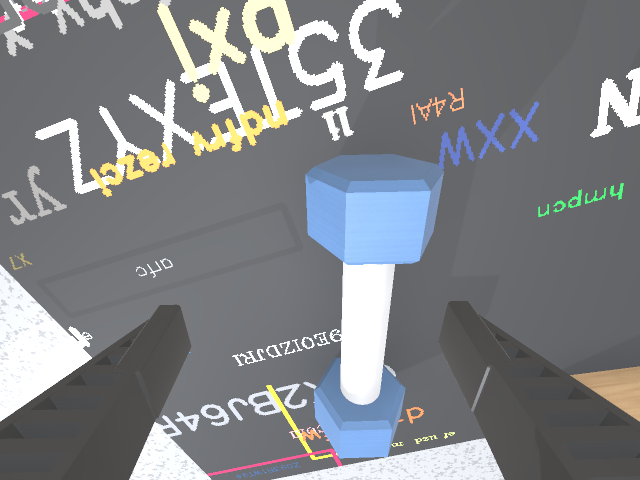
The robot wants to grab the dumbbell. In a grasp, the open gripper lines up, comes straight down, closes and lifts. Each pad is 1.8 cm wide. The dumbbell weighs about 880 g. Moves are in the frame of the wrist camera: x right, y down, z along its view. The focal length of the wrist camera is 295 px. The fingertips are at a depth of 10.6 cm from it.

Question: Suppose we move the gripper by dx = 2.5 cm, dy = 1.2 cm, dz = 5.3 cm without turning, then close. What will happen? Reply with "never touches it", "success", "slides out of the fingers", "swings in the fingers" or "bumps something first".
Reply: success

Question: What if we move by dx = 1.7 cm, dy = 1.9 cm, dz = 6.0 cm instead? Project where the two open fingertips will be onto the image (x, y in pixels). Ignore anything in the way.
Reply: (265, 329) and (428, 326)

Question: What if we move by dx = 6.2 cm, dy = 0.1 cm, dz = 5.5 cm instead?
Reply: (347, 299) and (513, 297)
